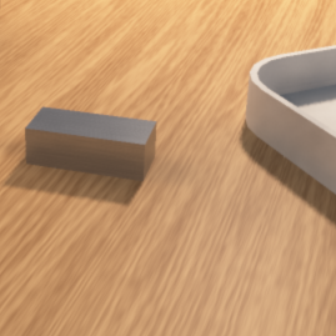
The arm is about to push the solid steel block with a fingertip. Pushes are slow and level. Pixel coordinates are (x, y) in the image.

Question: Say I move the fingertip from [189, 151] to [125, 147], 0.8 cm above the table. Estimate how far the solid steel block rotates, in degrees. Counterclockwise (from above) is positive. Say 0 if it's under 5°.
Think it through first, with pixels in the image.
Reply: In the image, it goes mostly left.
The center of mass is at [91, 142].
The push's line passes through the center of mass.
Pushing left, through the center of mass, slides it with almost no turn.
Answer: 0
